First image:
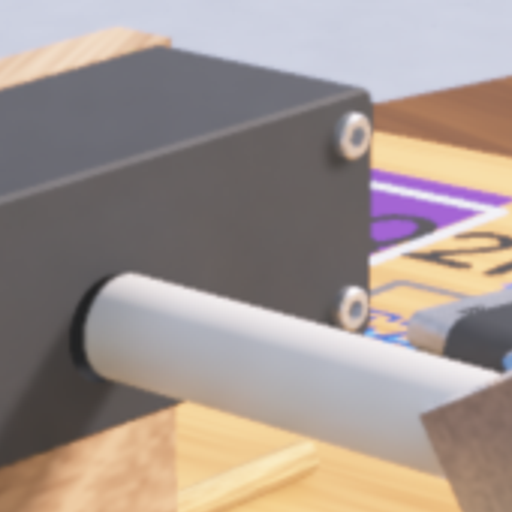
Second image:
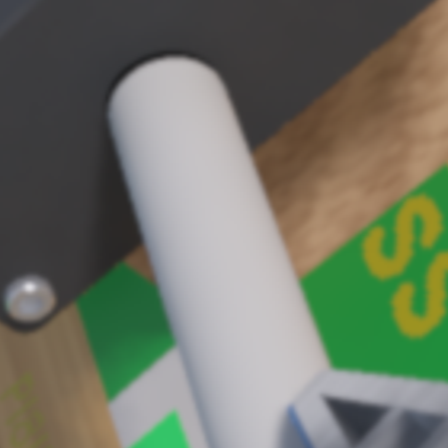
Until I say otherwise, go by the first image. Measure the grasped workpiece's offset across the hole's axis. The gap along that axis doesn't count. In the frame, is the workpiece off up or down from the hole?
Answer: up
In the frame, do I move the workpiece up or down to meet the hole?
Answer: down
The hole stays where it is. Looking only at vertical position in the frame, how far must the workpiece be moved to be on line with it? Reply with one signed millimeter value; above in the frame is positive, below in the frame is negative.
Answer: -0.7 mm
